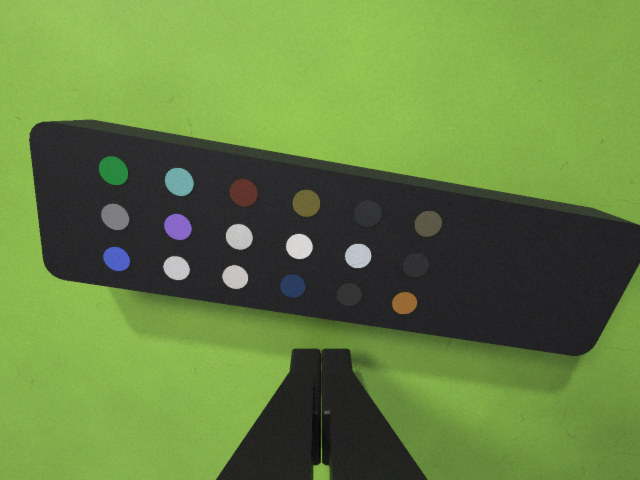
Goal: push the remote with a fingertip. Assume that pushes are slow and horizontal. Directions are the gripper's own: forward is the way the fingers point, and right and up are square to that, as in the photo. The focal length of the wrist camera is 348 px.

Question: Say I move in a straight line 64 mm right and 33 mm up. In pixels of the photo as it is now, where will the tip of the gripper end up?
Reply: [534, 282]

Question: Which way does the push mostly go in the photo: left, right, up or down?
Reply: right

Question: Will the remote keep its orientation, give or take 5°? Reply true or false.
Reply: false
